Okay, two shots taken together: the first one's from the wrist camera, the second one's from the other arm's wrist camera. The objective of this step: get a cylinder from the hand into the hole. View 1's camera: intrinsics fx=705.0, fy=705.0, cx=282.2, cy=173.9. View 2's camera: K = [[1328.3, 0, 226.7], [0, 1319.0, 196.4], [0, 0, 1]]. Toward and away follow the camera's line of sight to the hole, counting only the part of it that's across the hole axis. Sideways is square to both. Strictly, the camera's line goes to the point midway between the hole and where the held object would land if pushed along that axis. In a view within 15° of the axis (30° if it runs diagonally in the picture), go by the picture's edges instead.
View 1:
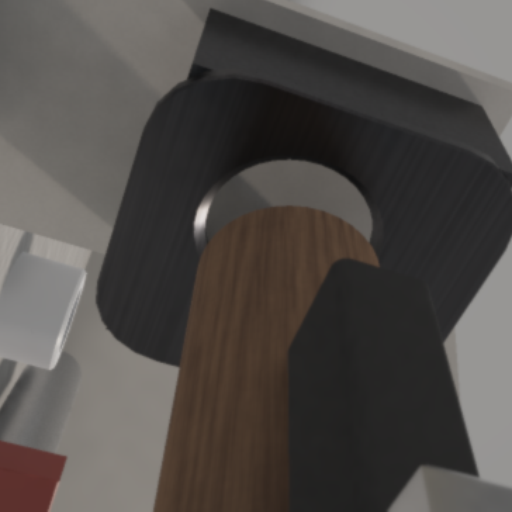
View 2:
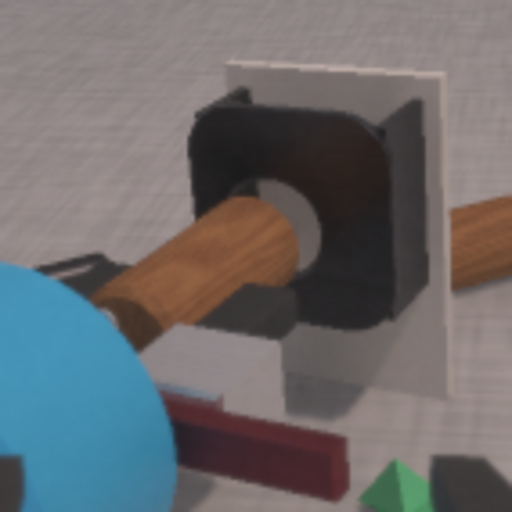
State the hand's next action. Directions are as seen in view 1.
It's lined up and straight, so slide it straight in.
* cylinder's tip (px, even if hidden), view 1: [288, 273]
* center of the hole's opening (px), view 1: [288, 237]
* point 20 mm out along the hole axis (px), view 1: [287, 332]
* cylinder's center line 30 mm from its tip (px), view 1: [287, 458]
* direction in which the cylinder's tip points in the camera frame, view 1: [0.01, -0.51, 0.86]
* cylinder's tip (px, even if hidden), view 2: [256, 242]
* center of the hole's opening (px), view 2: [272, 229]
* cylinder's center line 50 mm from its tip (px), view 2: [145, 329]
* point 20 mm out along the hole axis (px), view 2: [233, 260]
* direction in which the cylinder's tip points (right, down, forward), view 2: [0.48, -0.34, 0.81]
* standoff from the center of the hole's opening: 8.3 mm
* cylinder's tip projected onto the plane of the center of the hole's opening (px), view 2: [272, 229]
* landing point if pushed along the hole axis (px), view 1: [289, 237]
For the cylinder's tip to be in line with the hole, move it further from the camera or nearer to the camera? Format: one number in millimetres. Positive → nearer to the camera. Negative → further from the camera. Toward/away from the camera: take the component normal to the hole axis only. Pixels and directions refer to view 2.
-0.1
